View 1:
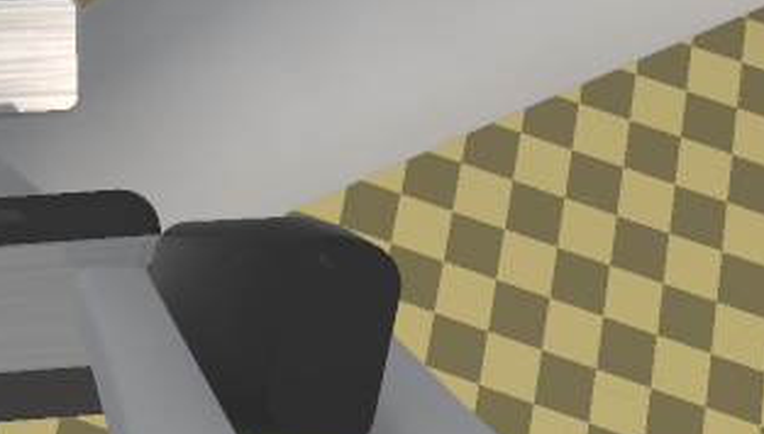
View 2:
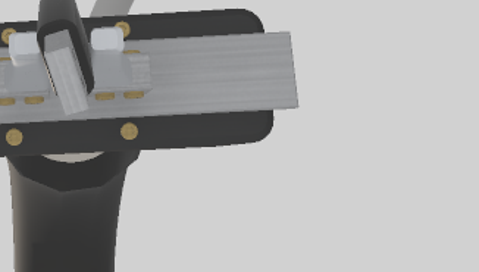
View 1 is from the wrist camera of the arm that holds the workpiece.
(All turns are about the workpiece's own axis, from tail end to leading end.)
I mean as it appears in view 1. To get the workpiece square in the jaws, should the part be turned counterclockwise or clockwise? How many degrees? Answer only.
Counterclockwise, 14°

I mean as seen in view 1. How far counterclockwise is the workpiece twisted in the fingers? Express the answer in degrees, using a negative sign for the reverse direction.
-14

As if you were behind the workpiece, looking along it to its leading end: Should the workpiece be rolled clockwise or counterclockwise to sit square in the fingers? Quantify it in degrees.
Counterclockwise, 14°

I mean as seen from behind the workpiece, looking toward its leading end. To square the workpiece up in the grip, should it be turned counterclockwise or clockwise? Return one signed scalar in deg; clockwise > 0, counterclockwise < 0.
-14
